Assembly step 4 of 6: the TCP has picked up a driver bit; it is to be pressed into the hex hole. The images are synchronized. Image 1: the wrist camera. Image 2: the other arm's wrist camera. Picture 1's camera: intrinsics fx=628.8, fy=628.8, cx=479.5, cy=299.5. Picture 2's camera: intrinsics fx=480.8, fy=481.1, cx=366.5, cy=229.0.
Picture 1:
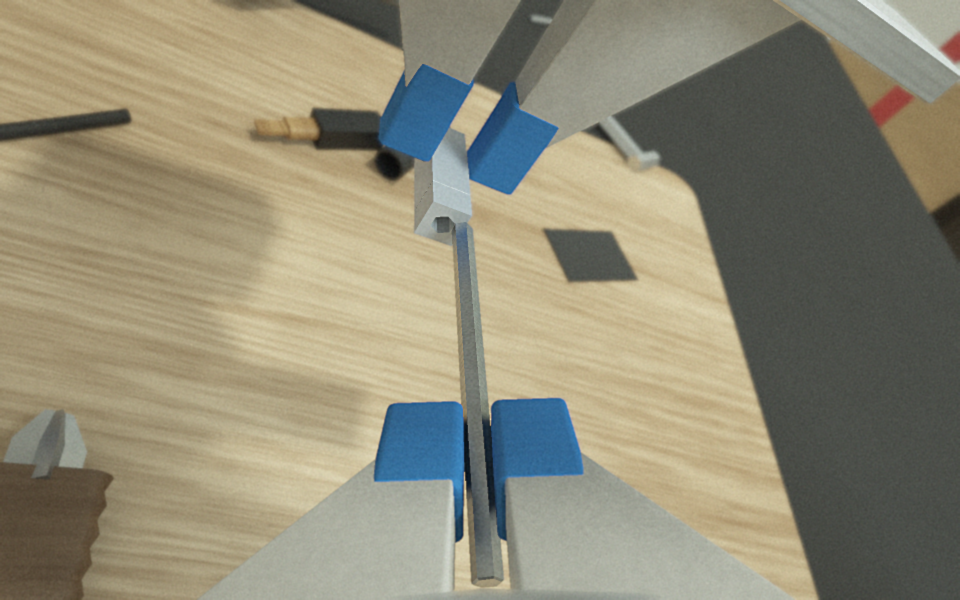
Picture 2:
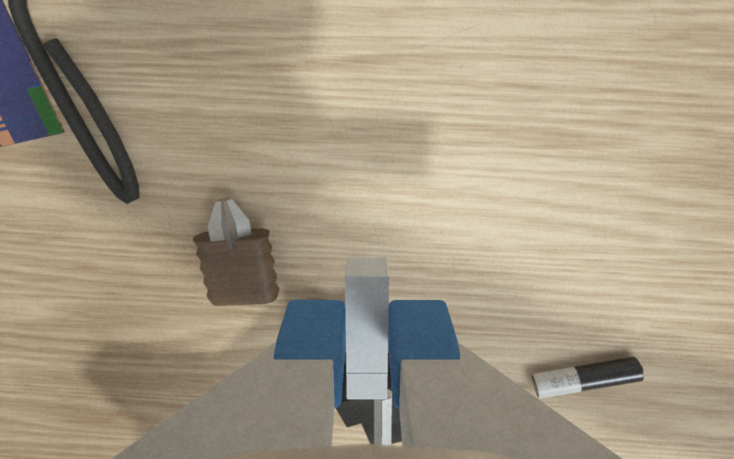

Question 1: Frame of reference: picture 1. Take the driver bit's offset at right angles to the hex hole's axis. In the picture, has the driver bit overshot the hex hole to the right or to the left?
It has overshot to the right.
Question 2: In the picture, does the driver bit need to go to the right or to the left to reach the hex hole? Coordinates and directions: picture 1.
It needs to go to the left.
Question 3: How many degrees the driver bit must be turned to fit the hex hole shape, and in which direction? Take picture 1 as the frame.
7° clockwise
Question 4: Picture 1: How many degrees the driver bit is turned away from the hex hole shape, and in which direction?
7° counterclockwise
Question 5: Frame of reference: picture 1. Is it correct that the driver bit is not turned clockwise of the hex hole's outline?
Yes
